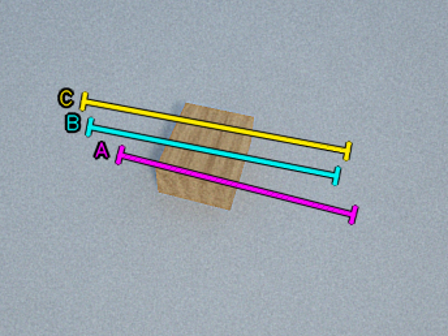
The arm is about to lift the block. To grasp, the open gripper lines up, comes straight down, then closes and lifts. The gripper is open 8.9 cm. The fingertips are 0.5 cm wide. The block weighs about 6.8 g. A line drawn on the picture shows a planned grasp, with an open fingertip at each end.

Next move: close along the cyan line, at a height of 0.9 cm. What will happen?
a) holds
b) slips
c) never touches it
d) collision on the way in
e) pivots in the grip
a
